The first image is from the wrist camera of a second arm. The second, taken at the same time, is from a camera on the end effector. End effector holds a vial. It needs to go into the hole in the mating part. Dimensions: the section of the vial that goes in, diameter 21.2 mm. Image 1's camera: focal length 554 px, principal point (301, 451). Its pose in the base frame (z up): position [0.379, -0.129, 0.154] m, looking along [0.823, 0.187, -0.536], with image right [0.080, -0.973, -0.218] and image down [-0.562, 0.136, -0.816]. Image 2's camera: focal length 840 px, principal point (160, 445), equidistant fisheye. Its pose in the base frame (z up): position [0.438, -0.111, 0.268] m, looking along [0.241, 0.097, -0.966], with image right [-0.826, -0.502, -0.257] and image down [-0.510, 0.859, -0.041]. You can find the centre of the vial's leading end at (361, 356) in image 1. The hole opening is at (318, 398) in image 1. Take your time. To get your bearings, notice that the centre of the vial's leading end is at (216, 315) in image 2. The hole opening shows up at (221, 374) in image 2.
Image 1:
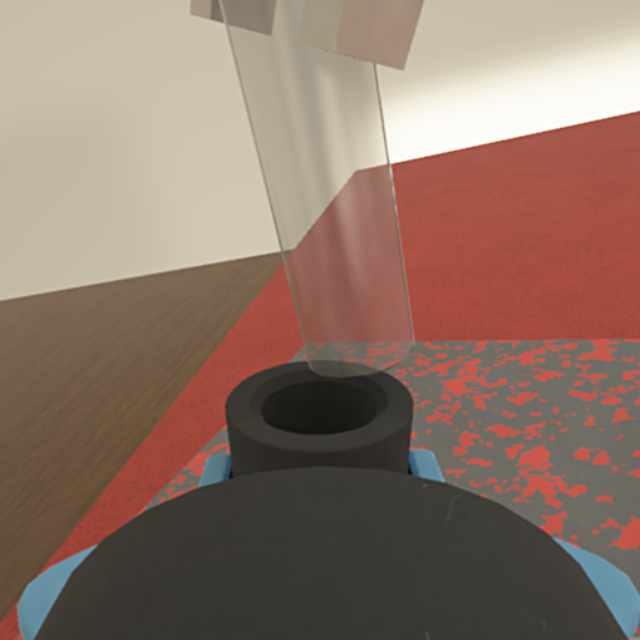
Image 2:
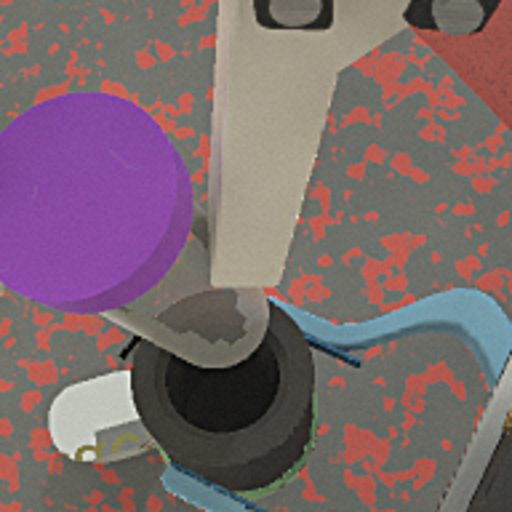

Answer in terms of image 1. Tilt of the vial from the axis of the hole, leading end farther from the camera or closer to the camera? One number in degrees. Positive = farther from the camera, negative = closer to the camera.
-1

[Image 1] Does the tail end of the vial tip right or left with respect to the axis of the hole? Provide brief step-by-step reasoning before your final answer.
Leading end at (361, 356)
50 mm back along its center line: (304, 59)
If it were straight, that would be at (371, 47)
The difference has a component of 66.6 px left
At about 6.62 px/mm, that's 66.6 / 6.62 = 10.1 mm
Its tail end leans asin(10.1 / 50) = 12° that way, so its leading end points right
So: left

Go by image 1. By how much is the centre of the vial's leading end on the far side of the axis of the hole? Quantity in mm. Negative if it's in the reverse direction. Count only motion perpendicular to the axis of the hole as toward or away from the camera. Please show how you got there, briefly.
Image 1: leading end at (361, 356), hole at (318, 398)
Image 2: leading end at (216, 315), hole at (221, 374)
Let g be the gap along the axis, d the offset away from image 1's camera, and s the offset to the right in image 1
s ≈ 8.5 mm
In image 1 it looks 8.1 mm out along the axis: 0.88 g + 0.47 d - 0.02 s = 8.1
In image 2 it looks 2.7 mm across the axis (right is positive): -0.66 d + 0.75 s = 2.7
Solving: g = 6.4 mm, d = 5.6 mm
So: 5.6
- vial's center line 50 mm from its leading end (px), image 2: (137, 249)
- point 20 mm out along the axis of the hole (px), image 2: (210, 342)
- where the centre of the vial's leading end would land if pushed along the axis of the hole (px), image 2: (219, 326)
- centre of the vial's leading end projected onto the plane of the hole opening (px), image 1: (360, 385)
